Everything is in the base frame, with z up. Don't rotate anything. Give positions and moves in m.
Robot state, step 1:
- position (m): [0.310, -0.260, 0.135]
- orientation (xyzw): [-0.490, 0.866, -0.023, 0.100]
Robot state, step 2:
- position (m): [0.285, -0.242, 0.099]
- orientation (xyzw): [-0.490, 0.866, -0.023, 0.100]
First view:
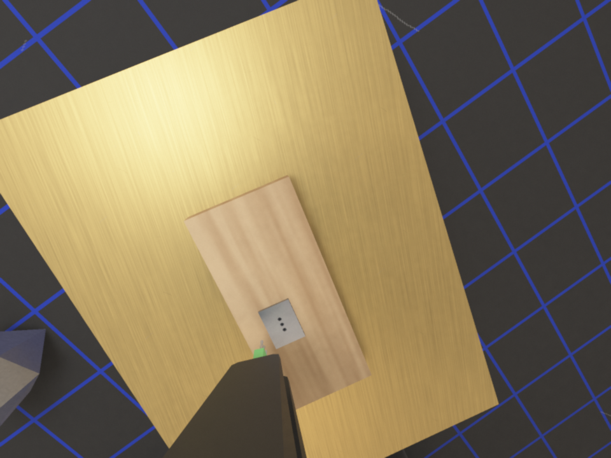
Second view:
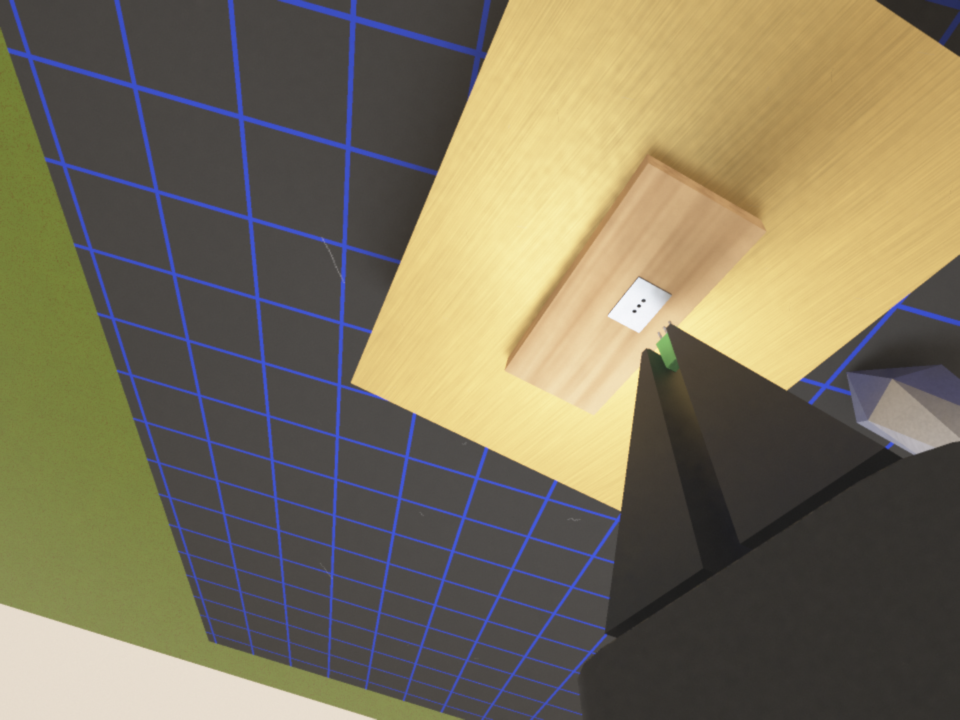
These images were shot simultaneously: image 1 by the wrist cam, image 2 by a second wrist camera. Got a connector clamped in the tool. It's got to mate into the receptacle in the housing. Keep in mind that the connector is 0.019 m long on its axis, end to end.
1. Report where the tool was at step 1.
[0.310, -0.260, 0.135]
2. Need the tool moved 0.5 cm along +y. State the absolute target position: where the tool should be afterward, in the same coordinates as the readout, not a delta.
[0.285, -0.237, 0.099]
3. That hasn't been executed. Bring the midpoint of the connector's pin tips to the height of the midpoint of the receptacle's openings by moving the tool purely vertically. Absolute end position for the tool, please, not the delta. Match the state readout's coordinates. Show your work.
Now at [0.285, -0.242, 0.099]
Move by [0.000, 0.000, -0.007]
x: 0.285 + 0.000 = 0.285
y: -0.242 + 0.000 = -0.242
z: 0.099 - 0.007 = 0.092
=> [0.285, -0.242, 0.092]
